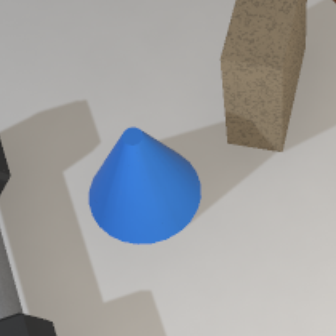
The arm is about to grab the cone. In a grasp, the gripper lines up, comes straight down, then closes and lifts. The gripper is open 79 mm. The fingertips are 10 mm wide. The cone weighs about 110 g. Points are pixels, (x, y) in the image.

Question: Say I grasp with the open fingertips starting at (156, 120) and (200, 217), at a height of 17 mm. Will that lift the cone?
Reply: No.
